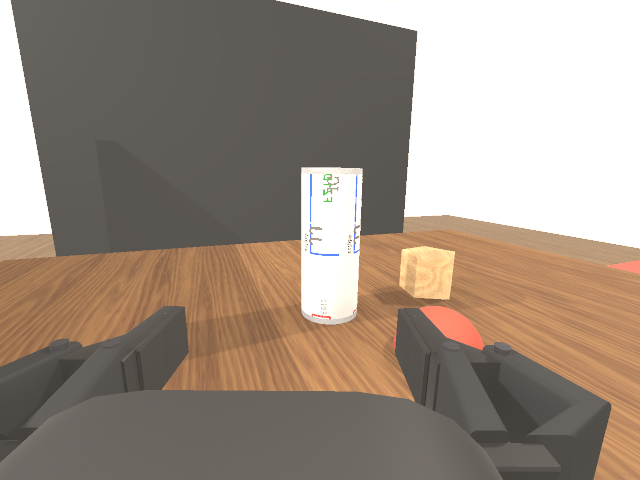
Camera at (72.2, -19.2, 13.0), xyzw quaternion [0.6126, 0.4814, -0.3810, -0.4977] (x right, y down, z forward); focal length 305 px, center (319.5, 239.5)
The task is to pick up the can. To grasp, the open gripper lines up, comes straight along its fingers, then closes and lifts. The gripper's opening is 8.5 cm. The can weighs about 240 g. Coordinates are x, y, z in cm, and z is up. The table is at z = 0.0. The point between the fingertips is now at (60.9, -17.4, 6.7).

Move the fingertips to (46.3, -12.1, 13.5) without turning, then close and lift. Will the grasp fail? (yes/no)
no

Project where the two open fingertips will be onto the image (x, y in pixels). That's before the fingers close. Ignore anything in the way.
(276, 166) and (375, 168)

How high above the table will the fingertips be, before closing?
13.5 cm

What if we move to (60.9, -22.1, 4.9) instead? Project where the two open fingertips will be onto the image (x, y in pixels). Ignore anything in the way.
(60, 387) and (283, 388)

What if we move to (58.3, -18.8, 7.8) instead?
(163, 284) and (345, 286)

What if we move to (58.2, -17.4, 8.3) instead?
(194, 271) and (371, 273)

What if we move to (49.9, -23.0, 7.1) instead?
(127, 255) and (248, 257)
